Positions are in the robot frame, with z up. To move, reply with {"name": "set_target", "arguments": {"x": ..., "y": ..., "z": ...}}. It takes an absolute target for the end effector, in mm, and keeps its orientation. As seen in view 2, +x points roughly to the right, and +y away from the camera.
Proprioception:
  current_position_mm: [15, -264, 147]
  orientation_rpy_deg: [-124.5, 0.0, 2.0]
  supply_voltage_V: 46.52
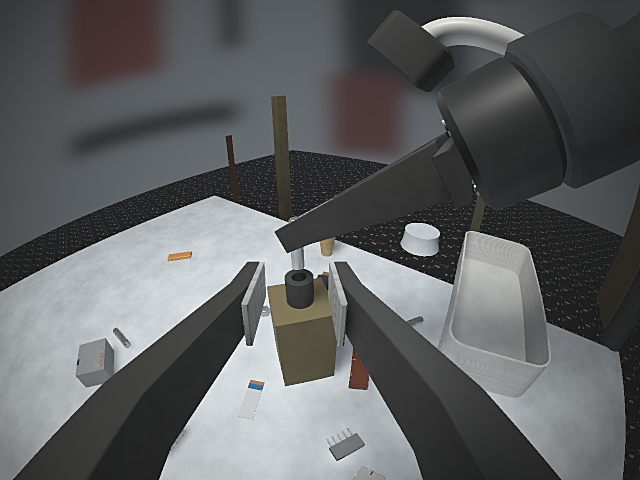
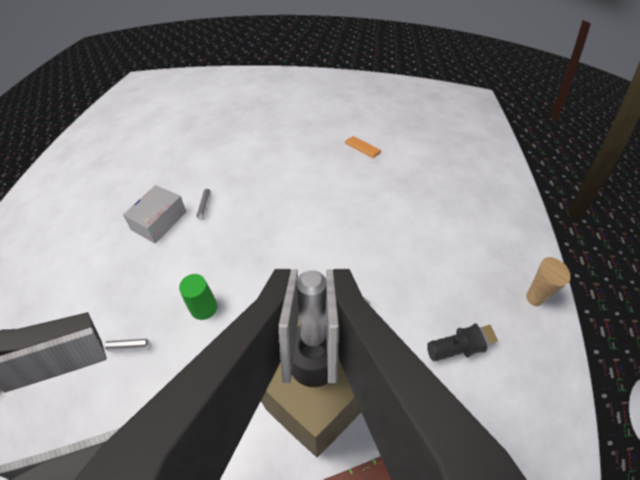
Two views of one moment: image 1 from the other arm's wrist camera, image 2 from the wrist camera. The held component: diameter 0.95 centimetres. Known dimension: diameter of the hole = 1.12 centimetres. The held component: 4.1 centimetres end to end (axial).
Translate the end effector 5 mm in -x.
{"name": "set_target", "arguments": {"x": 10, "y": -264, "z": 147}}
